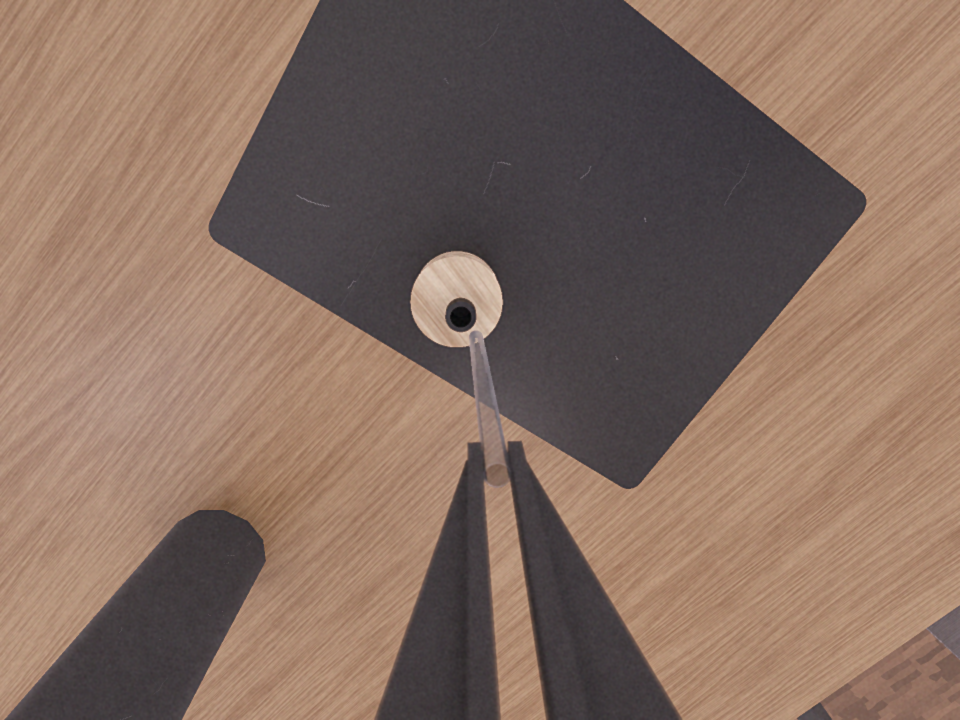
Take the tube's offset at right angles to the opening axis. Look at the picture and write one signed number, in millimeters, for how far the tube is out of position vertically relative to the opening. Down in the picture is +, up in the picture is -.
+10.1 mm
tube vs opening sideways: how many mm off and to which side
8.7 mm, right
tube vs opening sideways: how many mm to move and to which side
8.7 mm, left
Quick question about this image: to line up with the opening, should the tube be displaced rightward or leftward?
It should be displaced leftward.
